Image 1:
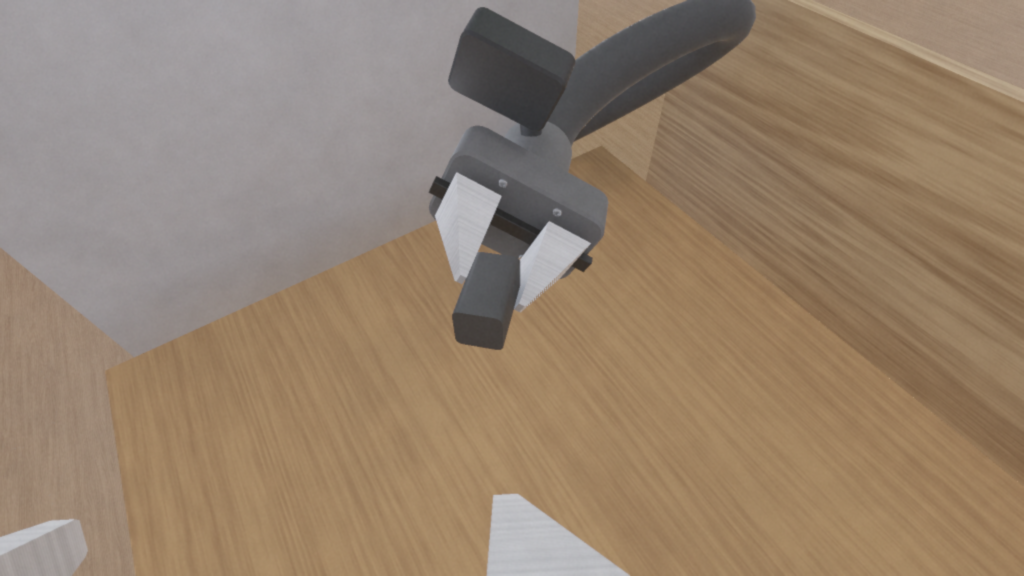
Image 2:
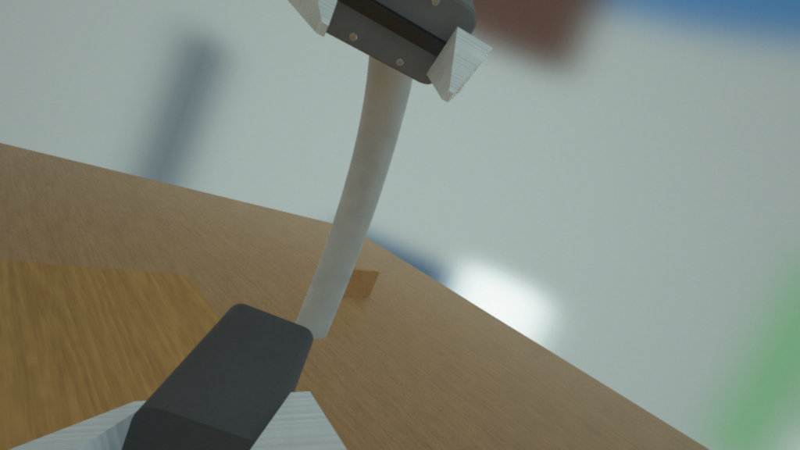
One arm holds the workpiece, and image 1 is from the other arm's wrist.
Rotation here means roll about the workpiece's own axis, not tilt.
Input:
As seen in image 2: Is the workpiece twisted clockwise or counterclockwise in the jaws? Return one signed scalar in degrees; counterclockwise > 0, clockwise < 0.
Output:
-26.7
